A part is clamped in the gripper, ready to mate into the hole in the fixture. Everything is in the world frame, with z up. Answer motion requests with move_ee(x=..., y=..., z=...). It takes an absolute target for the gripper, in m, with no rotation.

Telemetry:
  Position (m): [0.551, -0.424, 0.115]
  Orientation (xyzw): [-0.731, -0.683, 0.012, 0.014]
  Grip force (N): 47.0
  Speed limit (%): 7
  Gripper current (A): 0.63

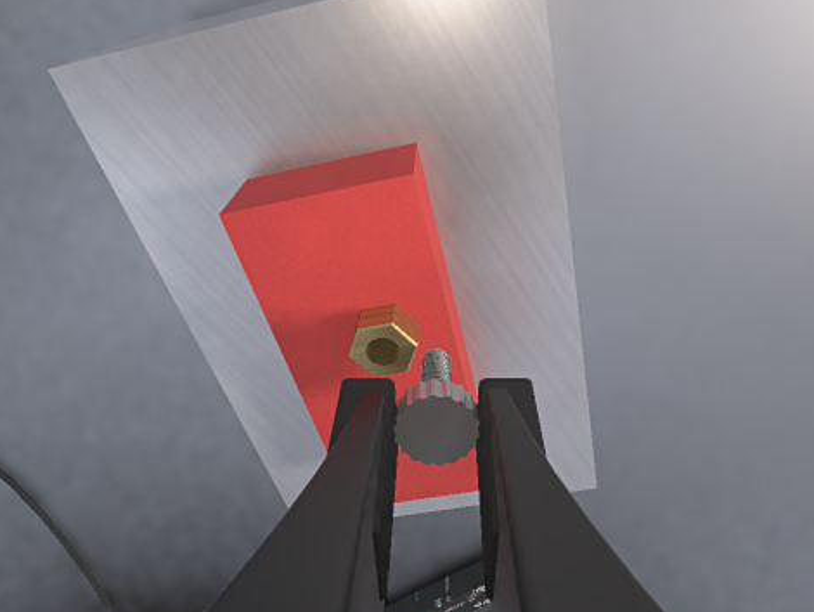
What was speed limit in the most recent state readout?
7%
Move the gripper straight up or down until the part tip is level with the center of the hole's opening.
move_ee(x=0.551, y=-0.424, z=0.113)
